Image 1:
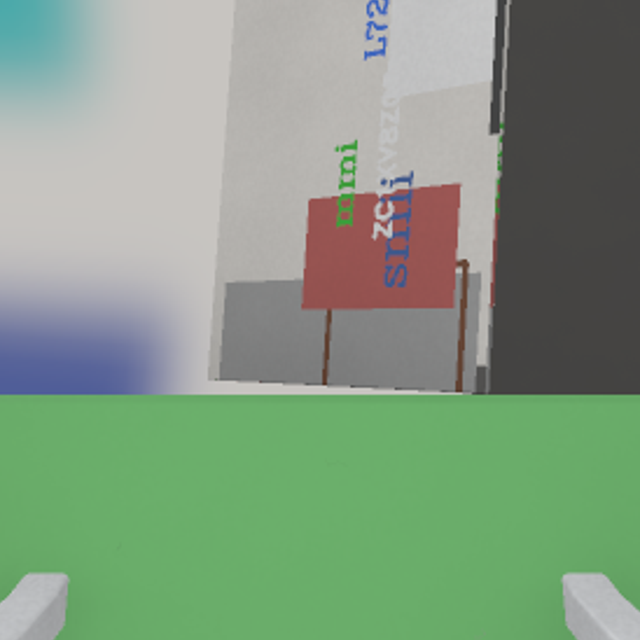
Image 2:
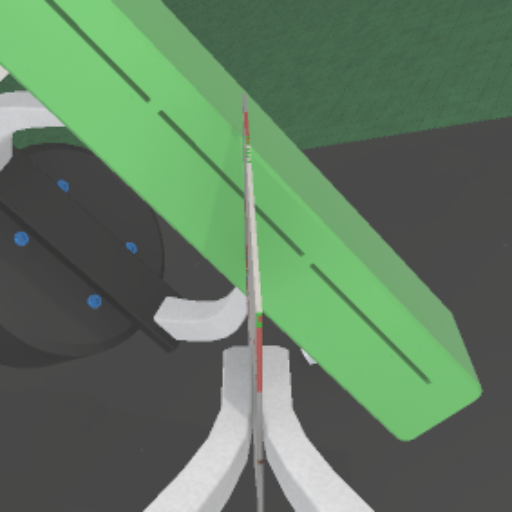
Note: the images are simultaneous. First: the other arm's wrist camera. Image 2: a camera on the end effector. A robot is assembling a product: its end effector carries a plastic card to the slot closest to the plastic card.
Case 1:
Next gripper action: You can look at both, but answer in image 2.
Tilt the plastic card's back end 3 degrees closer to the camera, pivoting on its tip. Turn it 41 degrees counterclockwise, as seen from its back end. Move the plastic card 3.0 mm left and 0.7 mm closer to the camera. Then push it straight in.

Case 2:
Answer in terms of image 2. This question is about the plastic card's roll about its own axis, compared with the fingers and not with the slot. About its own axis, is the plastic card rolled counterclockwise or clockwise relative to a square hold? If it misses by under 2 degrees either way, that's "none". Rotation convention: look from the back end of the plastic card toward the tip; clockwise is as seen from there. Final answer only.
none
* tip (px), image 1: (332, 386)
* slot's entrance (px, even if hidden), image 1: (315, 397)
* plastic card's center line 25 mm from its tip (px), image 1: (342, 221)
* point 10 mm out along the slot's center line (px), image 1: (315, 330)
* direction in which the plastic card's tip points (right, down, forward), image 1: [-0.07, 1.00, -0.07]
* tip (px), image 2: (246, 192)
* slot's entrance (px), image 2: (234, 187)
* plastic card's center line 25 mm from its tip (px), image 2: (249, 245)
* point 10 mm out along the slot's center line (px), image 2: (233, 204)
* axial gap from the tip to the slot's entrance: 1.8 mm
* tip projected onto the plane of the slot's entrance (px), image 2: (246, 189)
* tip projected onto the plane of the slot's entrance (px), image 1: (332, 398)

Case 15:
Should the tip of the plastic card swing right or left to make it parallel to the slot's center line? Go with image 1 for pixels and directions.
right
